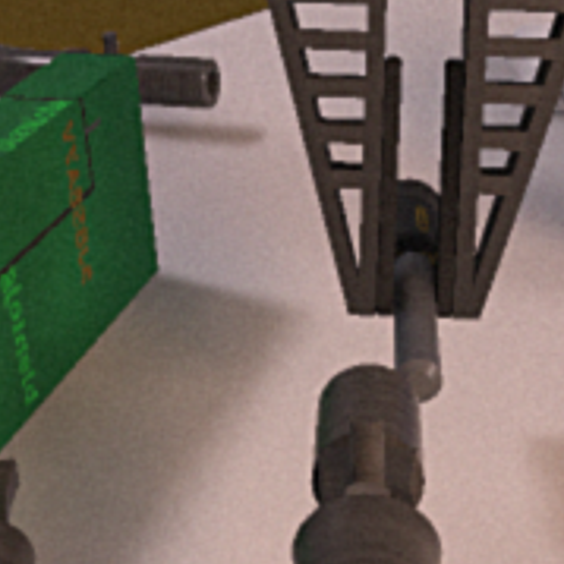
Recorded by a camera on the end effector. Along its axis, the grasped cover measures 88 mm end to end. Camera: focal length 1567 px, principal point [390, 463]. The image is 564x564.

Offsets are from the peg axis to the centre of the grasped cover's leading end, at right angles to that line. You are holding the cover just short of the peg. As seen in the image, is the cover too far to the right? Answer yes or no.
No
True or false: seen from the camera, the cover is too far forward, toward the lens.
False
